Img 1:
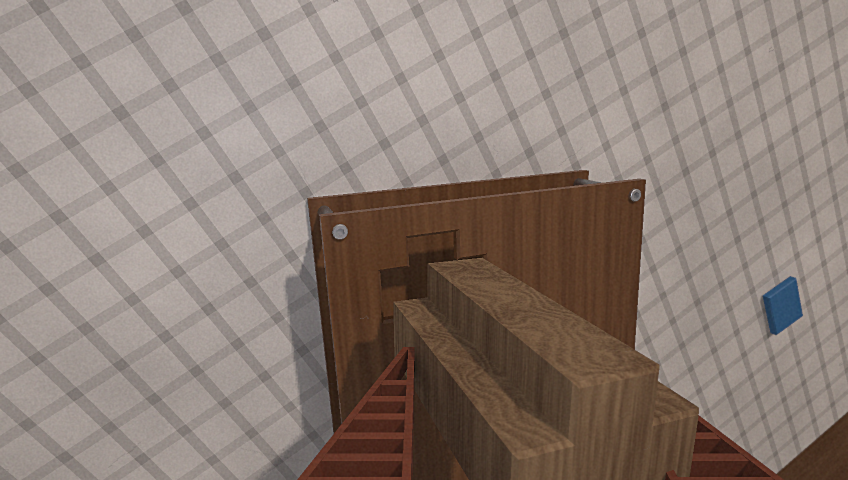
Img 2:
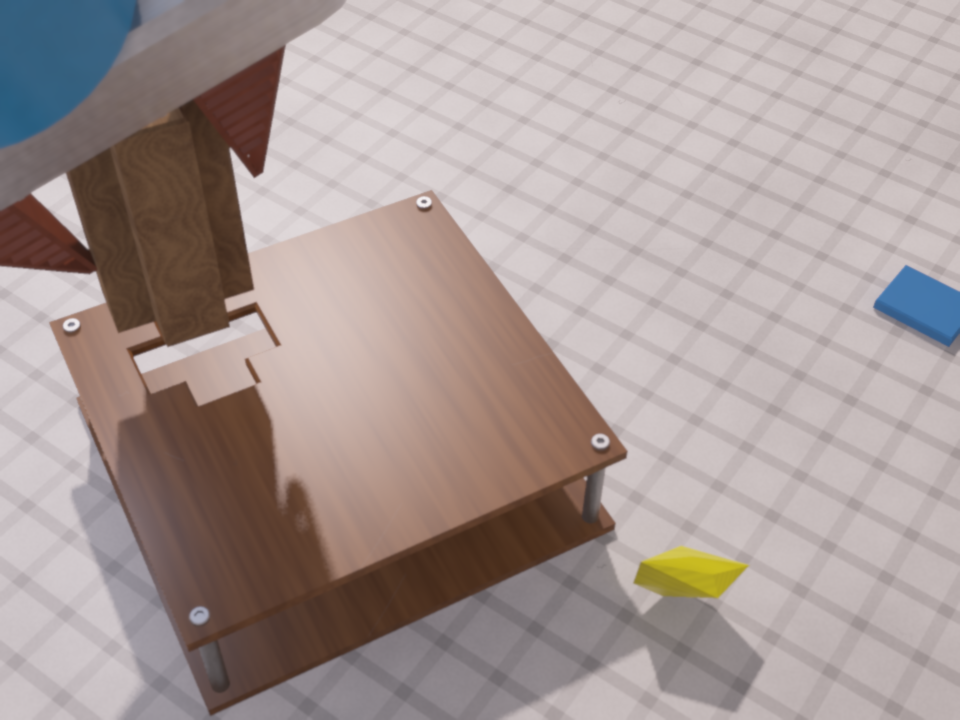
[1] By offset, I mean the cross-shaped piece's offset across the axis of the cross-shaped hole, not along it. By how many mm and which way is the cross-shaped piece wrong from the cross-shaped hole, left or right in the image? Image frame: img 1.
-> 3.6 mm left

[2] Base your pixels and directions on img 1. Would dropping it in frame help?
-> No

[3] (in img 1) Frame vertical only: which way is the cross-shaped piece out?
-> Toward the bottom

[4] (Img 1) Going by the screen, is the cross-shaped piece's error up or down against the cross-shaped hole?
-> The error is down on the screen.

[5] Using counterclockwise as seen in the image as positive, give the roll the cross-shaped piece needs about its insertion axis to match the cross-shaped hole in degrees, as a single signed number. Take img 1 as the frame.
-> 3

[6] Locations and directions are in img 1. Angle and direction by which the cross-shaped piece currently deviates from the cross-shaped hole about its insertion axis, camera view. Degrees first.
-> 3° clockwise

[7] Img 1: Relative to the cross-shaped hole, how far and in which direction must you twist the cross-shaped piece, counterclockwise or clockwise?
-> Twist it 3° counterclockwise.
